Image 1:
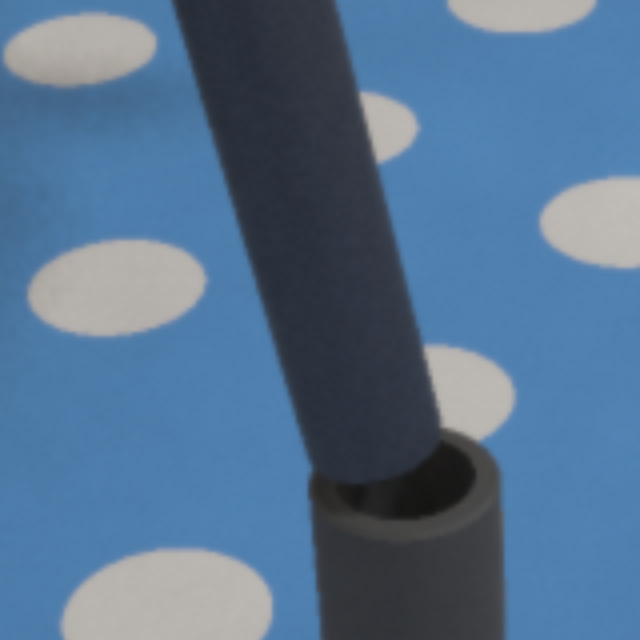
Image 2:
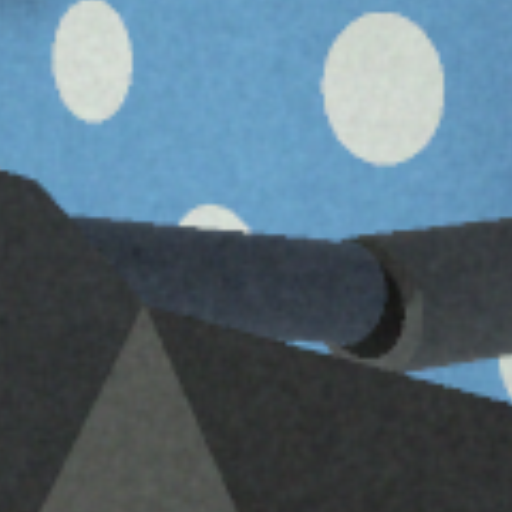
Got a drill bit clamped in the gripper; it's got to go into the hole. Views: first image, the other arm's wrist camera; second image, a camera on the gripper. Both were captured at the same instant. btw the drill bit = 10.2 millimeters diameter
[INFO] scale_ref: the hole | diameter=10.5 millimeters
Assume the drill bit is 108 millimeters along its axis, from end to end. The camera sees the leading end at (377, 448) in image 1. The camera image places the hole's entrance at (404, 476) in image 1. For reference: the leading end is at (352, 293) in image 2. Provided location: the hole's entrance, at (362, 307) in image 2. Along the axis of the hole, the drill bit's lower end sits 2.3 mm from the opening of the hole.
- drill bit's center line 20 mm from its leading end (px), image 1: (315, 224)
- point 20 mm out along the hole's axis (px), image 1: (391, 244)
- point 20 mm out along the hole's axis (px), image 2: (206, 329)
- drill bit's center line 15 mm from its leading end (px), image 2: (235, 284)
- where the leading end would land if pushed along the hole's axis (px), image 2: (369, 291)
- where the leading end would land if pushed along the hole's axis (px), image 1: (378, 473)
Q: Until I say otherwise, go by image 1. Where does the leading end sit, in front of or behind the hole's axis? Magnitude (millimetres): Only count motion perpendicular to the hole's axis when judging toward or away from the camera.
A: 0.6 mm behind
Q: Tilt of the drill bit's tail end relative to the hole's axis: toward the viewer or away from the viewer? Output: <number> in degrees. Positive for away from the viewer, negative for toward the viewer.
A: -2
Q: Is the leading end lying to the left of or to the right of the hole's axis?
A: left
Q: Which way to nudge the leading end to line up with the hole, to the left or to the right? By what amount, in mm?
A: 1.9 mm right
